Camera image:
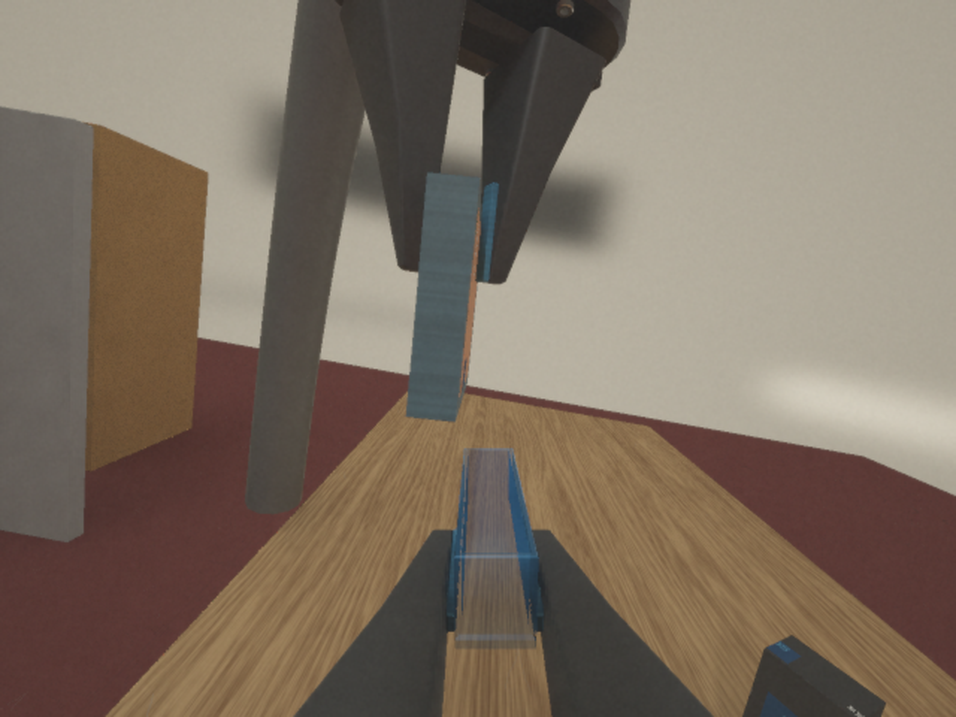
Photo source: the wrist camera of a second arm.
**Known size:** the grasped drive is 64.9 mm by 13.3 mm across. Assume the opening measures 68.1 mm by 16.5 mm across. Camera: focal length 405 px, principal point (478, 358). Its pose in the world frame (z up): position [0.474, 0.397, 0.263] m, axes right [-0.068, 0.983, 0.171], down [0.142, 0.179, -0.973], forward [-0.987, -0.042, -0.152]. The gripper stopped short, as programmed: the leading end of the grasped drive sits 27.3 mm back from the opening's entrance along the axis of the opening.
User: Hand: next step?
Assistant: Tilt the grasped drive's back end 6° left, pivoting on its leading end. Shift the grasped drive 16 mm right and 13 mm to the near side. Then guide it straight in.
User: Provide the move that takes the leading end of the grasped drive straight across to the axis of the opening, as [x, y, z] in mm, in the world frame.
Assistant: [11.2, 16.7, 2.9]
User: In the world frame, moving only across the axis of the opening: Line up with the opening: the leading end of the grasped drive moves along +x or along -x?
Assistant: +x
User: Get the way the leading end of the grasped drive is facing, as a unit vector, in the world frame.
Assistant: [0.05, 0.07, -1.00]
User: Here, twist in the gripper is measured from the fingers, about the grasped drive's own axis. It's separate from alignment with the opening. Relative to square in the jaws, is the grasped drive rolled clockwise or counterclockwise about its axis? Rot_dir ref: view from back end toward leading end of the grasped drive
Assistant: Clockwise
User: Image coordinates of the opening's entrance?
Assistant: (491, 487)
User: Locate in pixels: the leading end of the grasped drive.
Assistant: (443, 396)
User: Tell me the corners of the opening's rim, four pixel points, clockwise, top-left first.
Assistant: (468, 449), (508, 449), (530, 551), (461, 551)
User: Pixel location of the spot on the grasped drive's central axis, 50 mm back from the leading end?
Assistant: (457, 248)
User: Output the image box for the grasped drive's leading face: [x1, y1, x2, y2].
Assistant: [405, 379, 467, 422]
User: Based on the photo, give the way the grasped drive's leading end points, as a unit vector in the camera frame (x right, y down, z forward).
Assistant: [-0.10, 0.99, 0.10]
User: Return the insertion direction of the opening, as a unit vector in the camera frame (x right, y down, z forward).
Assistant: [0.00, 0.99, 0.14]
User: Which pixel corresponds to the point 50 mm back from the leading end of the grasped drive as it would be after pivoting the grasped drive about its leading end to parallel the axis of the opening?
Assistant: (441, 247)
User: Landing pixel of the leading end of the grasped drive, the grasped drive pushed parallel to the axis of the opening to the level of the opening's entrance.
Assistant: (444, 471)
